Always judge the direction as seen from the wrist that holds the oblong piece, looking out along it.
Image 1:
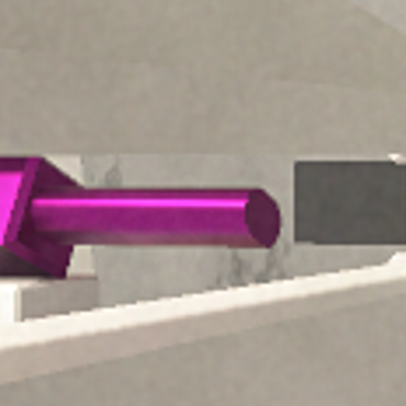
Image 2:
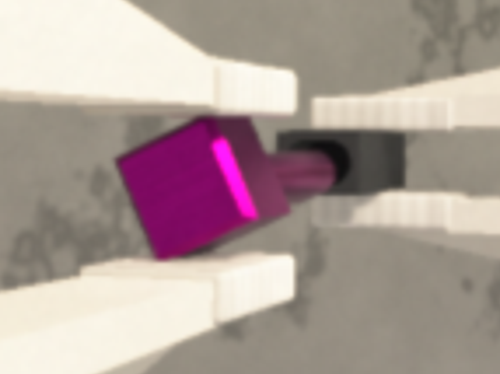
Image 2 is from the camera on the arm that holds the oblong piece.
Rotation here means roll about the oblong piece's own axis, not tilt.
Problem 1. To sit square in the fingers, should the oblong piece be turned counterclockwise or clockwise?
Clockwise
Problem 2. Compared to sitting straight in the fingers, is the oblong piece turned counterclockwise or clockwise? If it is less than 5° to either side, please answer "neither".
Counterclockwise
